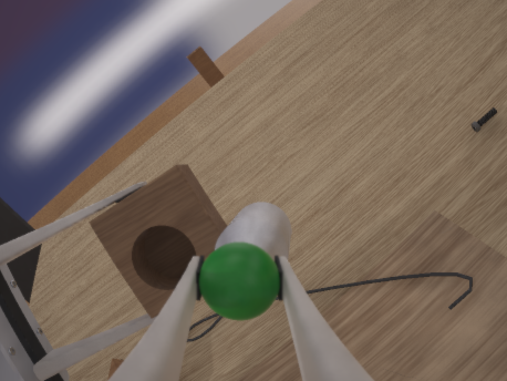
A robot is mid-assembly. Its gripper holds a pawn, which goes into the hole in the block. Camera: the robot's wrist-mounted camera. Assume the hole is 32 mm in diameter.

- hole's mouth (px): (163, 258)
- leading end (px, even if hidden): (262, 230)
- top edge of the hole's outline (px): (162, 225)
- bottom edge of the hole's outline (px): (164, 289)
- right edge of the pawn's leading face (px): (290, 231)
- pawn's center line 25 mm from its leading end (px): (256, 244)
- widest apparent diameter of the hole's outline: 67 px
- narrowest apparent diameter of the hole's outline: 62 px
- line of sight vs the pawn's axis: 13.7°
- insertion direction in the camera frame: [-0.01, 0.10, 1.00]
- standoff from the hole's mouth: 6.0 mm
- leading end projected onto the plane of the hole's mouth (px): (262, 228)
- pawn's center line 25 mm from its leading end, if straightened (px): (261, 240)

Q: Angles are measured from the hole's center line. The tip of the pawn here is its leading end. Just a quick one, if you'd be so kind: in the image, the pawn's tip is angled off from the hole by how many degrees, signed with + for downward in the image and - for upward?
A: -3.6°

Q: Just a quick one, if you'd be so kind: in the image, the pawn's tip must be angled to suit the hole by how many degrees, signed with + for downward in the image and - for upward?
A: +3.6°

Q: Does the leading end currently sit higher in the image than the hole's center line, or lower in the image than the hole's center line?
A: higher

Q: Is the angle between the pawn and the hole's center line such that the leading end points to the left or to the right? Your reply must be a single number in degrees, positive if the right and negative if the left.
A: 5.1

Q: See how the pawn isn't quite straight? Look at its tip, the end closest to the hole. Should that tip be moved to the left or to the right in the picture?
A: Left
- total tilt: 6.3°
